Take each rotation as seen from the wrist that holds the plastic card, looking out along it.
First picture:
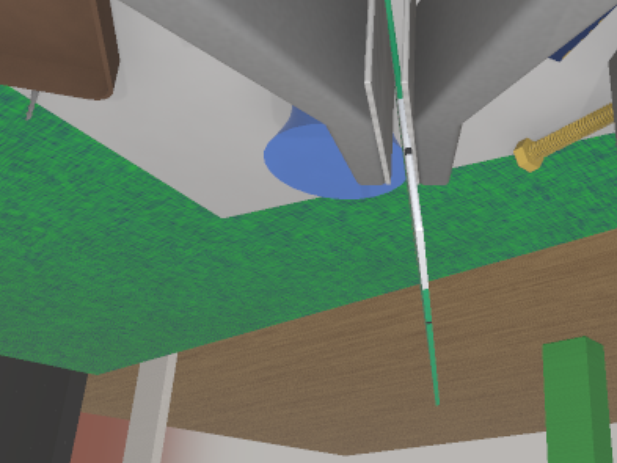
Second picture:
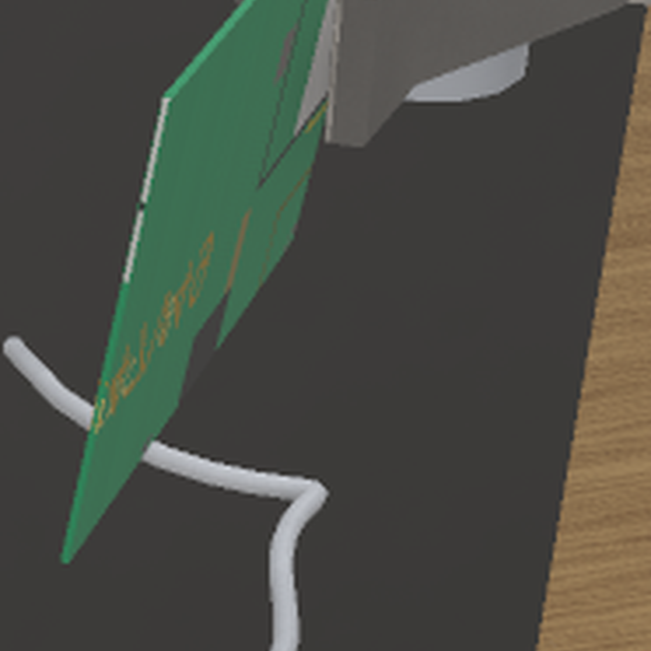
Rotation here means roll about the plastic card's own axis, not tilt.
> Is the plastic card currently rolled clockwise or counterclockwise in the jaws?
Counterclockwise
